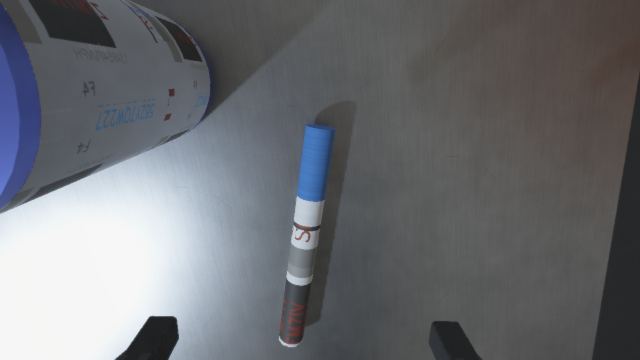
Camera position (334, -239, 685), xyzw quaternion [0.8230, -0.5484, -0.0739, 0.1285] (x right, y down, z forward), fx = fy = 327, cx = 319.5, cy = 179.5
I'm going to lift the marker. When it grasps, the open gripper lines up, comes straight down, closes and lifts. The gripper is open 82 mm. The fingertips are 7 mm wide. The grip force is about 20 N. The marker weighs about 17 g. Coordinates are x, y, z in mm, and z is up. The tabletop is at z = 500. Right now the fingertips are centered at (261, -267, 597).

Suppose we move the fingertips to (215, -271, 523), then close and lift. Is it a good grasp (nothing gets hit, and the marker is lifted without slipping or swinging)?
No

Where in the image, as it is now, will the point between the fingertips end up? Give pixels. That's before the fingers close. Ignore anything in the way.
(286, 300)

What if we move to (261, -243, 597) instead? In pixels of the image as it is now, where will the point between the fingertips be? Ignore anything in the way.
(235, 307)

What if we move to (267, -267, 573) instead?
(312, 274)

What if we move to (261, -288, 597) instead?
(365, 349)
